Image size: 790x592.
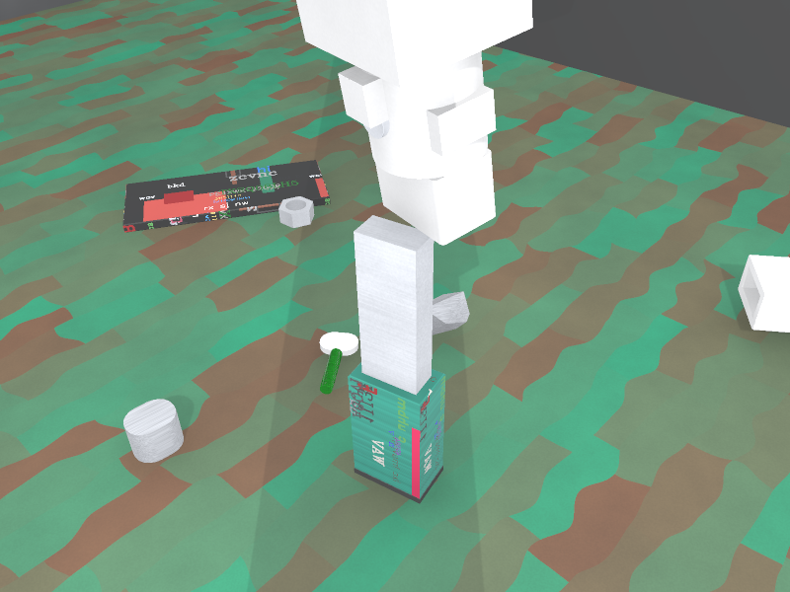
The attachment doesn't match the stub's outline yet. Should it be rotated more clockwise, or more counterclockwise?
It should be rotated more counterclockwise.

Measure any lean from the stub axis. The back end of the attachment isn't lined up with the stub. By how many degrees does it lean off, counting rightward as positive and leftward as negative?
-7°

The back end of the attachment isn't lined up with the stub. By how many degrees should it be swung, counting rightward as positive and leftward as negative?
+7°

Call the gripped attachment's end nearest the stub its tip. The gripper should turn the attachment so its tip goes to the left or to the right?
So the tip goes to the left.

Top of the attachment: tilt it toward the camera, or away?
Away

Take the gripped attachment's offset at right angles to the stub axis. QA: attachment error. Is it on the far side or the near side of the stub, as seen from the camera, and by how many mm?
Far side, 10.2 mm

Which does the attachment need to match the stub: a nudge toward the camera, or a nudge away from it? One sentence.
It needs a nudge toward the camera.

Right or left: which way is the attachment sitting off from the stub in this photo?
right

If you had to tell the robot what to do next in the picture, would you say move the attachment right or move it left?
I'd say move it left.

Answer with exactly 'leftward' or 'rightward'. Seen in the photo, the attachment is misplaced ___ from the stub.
rightward
